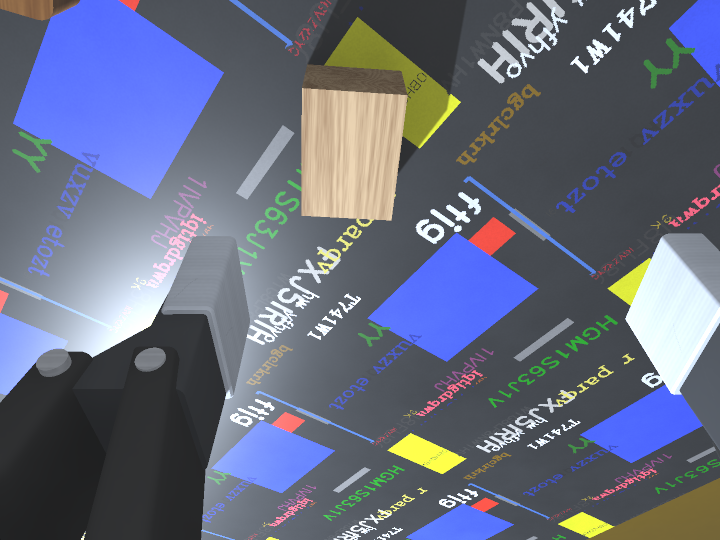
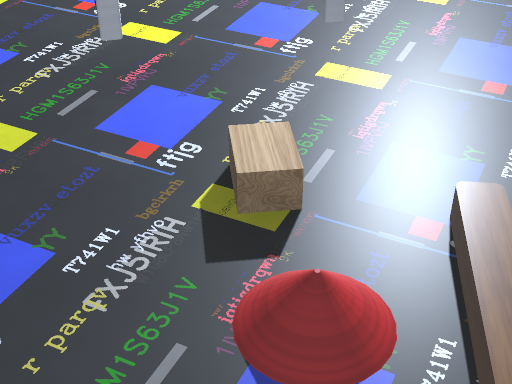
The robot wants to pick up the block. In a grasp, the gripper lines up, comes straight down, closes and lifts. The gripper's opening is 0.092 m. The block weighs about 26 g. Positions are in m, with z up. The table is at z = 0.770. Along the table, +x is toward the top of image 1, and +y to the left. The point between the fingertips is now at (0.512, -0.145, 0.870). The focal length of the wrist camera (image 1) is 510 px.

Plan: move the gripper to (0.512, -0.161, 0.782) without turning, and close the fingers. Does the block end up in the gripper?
No

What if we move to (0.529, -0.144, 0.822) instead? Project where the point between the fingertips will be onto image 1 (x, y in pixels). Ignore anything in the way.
(421, 125)

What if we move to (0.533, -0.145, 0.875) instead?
(457, 211)

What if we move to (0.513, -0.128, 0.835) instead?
(366, 199)

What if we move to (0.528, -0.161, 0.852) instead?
(505, 179)
